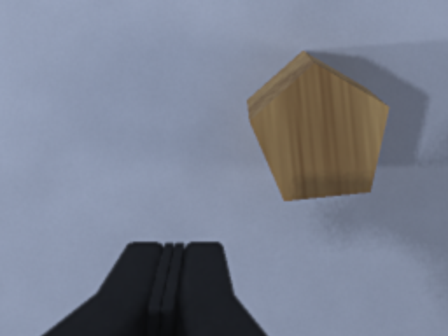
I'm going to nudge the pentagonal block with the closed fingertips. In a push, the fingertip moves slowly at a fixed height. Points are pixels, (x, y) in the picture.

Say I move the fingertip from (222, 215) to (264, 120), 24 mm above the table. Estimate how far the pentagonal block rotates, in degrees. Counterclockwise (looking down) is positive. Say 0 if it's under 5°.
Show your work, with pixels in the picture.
In the picture, it goes mostly up.
The center of mass is at (314, 124). Projected to the push's height, it's at (319, 132).
The push's line passes left of the center of mass.
Pushing up, left of the center of mass, turns it clockwise.
Answer: -24
